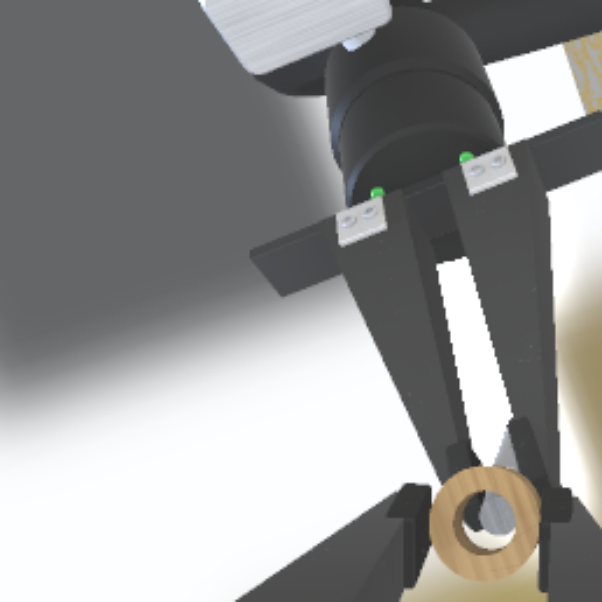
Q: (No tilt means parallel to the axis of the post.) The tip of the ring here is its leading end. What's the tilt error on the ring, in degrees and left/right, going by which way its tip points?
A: 6° right

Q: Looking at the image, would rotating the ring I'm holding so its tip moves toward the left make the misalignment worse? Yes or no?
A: No

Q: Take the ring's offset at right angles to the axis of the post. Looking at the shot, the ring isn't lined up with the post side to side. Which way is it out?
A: Left

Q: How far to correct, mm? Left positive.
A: -1.5 mm

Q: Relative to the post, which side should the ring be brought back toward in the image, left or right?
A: Right

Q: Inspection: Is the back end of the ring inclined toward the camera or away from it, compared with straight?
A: The back end is inclined 12° toward the camera.

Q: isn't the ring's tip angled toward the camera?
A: no

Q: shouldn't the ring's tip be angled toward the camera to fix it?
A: yes
